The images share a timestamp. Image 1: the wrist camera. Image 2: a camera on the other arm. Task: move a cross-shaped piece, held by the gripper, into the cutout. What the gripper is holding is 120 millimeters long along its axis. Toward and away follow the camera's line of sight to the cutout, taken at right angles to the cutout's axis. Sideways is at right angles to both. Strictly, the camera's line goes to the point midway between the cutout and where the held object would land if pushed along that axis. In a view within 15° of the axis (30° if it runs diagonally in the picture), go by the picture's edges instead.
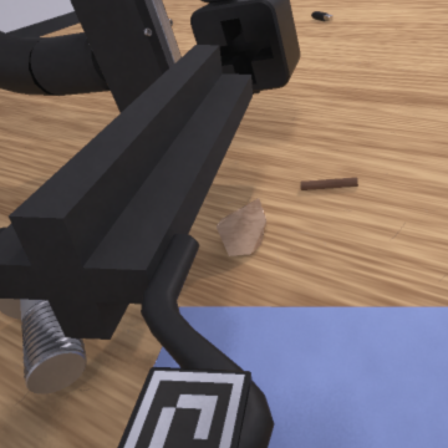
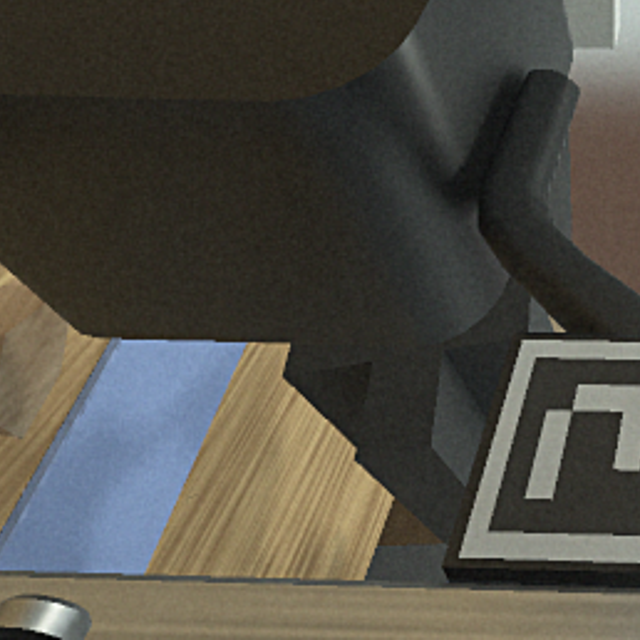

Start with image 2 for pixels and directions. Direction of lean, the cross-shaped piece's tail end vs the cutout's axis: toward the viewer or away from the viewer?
Away

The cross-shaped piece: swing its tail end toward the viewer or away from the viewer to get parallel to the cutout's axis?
Toward

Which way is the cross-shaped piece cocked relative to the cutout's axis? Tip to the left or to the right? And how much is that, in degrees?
Left, 1°

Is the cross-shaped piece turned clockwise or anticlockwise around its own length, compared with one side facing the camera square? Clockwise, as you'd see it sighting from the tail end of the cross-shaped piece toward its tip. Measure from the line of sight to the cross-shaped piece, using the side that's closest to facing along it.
Anticlockwise

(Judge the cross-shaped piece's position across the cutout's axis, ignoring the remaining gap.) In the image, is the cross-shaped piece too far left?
Yes

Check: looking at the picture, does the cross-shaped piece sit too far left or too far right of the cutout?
Too far left

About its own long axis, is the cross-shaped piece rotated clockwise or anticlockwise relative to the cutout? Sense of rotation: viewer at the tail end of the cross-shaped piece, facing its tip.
Clockwise
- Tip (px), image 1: (212, 84)
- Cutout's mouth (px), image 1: (239, 53)
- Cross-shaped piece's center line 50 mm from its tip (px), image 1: (175, 134)
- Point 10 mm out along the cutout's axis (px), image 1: (234, 58)
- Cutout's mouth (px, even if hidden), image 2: (345, 163)
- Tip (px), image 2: (413, 320)
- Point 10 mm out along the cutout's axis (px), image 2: (367, 203)
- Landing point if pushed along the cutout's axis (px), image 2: (327, 169)
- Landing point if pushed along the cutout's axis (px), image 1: (238, 57)
